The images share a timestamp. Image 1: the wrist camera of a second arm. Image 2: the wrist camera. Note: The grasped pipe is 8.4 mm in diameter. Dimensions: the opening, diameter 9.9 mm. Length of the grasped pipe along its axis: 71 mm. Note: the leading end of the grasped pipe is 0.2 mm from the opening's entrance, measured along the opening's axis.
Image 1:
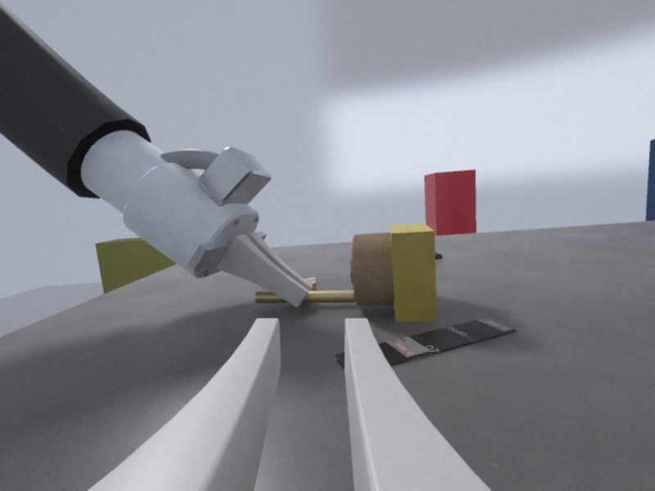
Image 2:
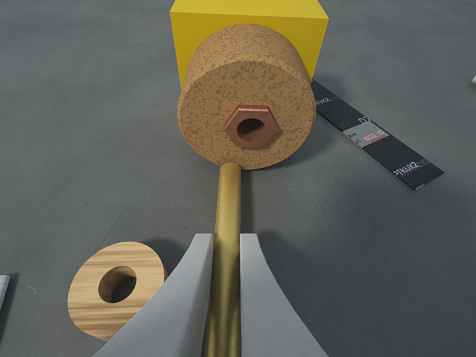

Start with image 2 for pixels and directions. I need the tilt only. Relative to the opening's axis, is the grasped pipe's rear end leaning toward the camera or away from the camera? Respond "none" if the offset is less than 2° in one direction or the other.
none
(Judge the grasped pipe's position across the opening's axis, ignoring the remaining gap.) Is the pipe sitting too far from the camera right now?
Yes
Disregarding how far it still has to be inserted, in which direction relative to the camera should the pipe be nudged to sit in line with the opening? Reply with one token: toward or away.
toward
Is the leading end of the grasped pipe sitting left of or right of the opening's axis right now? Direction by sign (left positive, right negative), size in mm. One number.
7.6
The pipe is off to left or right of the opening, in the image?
Left
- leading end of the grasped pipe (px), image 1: (354, 296)
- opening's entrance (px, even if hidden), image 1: (351, 270)
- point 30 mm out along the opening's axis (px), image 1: (307, 271)
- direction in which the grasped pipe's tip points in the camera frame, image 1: [0.98, -0.04, -0.19]
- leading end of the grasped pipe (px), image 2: (230, 170)
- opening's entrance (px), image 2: (251, 130)
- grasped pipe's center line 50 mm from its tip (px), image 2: (224, 308)
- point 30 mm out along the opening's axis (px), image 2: (254, 204)
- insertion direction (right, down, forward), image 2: [0.00, -0.77, 0.64]
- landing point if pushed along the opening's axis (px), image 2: (230, 169)
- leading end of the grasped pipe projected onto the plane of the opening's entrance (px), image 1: (354, 296)
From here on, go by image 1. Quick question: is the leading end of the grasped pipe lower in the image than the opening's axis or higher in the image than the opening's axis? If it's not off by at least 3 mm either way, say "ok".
lower
